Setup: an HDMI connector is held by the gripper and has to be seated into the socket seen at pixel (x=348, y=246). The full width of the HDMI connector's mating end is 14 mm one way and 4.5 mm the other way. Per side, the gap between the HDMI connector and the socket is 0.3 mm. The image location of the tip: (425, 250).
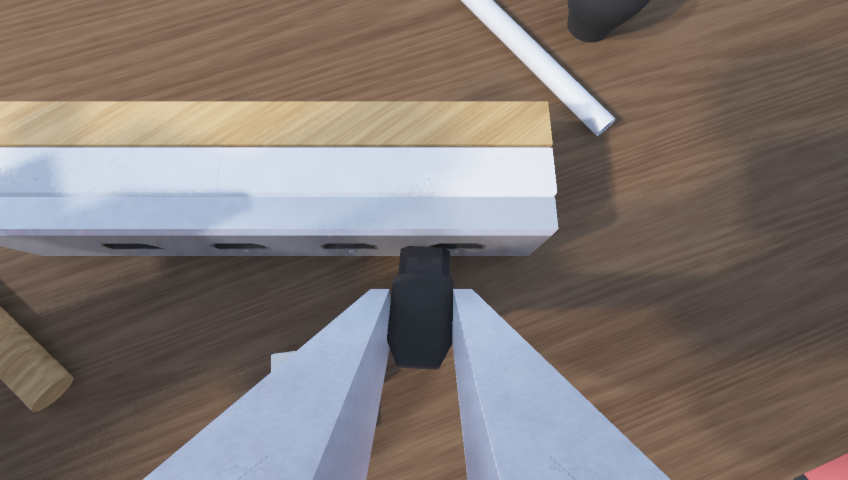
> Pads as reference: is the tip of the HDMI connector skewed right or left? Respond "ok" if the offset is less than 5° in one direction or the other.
ok
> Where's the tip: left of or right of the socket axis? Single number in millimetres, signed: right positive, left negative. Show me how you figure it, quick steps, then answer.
Tip at (425, 250), socket at (348, 246)
Gap along the axis ≈ 0.8 mm
Pushed straight in, it lands at (425, 247)
Its miss has a component of 76.9 px right
Scale that way ≈ 3.54 px/mm
Offset = 76.9 / 3.54 = 21.7 mm
So: 21.7
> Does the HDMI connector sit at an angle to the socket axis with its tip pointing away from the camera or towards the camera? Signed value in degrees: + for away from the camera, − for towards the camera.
12
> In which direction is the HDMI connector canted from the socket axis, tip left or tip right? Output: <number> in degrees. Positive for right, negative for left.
4
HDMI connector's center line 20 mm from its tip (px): (420, 318)
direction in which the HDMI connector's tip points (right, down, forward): [0.05, -0.88, 0.47]
